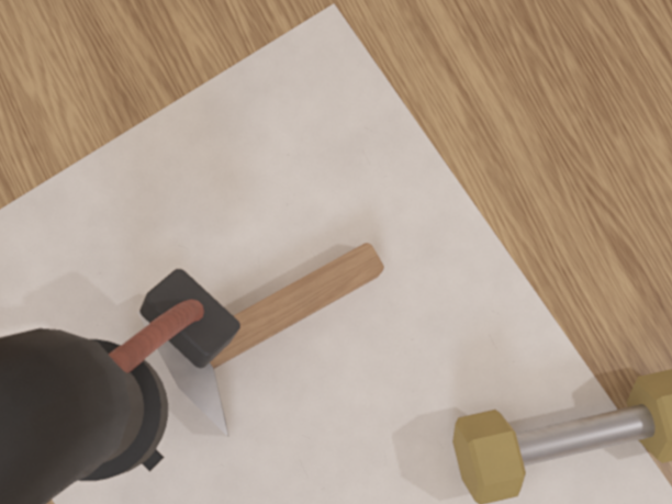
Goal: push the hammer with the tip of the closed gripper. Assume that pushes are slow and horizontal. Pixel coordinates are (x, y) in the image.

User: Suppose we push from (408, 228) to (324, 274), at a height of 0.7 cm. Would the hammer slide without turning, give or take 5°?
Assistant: Yes.
